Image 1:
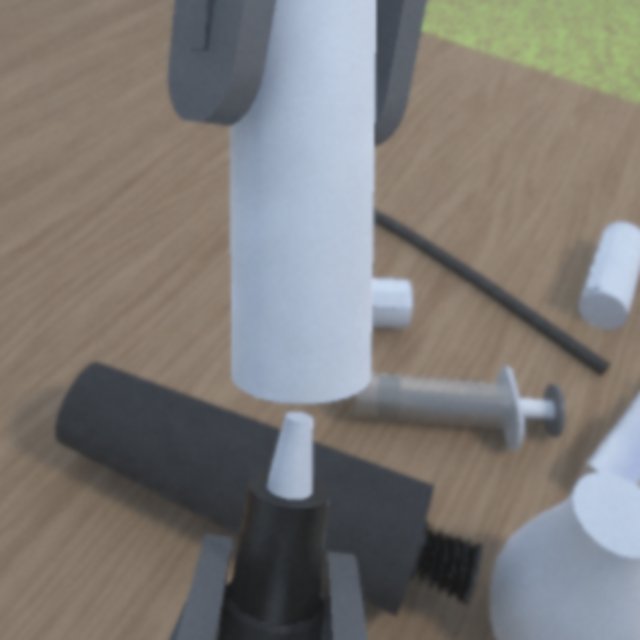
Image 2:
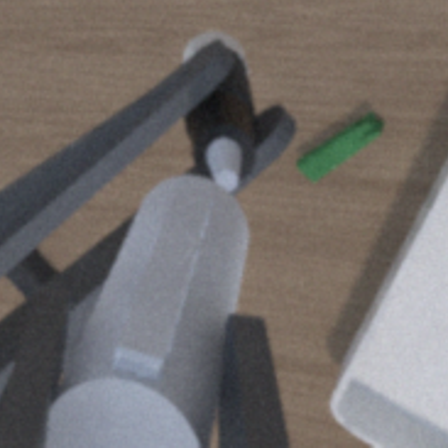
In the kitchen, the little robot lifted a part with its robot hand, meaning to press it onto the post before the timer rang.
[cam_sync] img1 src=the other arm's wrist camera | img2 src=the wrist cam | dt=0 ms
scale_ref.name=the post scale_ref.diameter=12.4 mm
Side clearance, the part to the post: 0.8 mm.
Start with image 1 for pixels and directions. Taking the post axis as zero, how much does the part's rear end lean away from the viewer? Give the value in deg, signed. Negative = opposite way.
-6
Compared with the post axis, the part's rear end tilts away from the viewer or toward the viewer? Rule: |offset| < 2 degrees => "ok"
toward
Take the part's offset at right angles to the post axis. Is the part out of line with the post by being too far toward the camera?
Yes
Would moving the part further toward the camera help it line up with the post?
No
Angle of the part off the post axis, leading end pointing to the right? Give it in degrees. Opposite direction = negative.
+7
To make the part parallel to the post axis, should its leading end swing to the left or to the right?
left
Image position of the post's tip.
(299, 417)
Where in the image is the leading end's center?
(301, 375)
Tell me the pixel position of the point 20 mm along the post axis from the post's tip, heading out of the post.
(318, 272)
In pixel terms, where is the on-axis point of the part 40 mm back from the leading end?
(302, 60)
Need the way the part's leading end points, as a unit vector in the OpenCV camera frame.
[0.00, 1.00, 0.09]
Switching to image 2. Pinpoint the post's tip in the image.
(226, 180)
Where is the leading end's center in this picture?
(192, 229)
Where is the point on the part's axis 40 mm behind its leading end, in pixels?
(140, 394)
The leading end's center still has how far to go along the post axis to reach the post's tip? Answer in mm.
8 mm
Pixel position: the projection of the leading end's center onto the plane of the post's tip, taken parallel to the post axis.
(191, 205)
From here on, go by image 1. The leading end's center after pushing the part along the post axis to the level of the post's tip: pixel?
(292, 436)
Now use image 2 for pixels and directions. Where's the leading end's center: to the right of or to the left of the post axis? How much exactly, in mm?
left, 6 mm
